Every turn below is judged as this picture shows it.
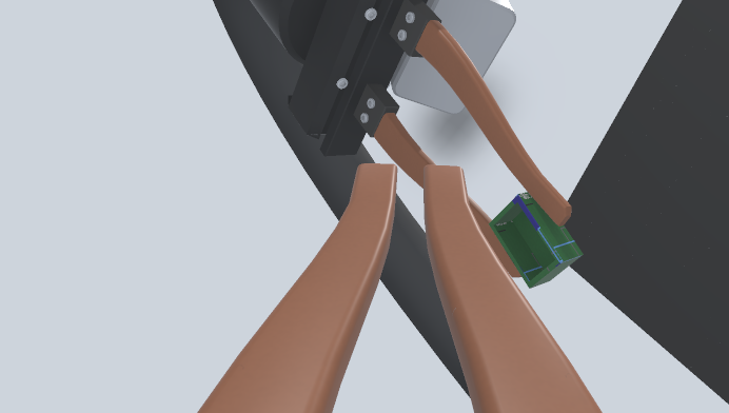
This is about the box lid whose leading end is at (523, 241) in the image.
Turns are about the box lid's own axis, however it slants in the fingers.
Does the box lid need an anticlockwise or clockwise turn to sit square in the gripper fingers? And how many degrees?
Anticlockwise, 10°
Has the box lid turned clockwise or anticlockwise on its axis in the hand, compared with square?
Clockwise
